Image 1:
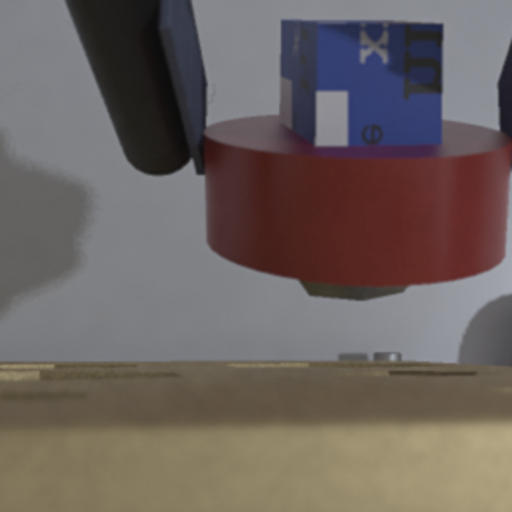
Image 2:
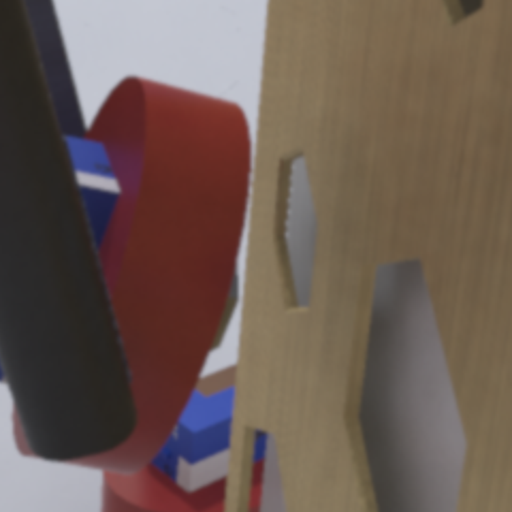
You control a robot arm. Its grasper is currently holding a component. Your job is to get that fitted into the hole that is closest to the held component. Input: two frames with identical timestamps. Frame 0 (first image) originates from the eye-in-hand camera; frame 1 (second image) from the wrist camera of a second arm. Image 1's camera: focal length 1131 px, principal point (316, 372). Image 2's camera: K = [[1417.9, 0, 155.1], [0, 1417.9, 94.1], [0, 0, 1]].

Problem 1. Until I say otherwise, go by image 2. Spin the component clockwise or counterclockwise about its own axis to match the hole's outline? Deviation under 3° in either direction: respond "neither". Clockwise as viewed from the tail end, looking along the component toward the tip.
neither

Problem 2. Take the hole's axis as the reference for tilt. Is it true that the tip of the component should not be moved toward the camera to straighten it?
No

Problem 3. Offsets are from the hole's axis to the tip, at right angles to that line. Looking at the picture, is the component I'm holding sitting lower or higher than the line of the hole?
lower

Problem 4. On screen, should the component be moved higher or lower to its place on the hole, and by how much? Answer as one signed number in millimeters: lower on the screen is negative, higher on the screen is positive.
+9.0 mm

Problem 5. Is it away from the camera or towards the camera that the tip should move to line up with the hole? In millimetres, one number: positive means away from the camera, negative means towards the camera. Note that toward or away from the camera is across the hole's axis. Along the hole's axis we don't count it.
2.8

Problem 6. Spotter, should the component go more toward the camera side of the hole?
No

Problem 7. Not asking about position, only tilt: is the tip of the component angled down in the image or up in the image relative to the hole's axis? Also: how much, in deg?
Down, 13°
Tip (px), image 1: (351, 287)
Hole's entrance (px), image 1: (412, 373)
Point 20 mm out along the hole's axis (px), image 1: (412, 216)
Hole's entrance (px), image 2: (293, 231)
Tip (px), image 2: (218, 299)
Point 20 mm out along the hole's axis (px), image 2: (149, 233)
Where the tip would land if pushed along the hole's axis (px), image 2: (300, 297)
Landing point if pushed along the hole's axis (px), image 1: (351, 372)

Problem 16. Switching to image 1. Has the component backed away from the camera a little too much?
Yes

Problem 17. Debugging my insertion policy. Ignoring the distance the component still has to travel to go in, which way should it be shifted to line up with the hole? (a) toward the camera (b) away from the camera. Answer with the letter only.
a
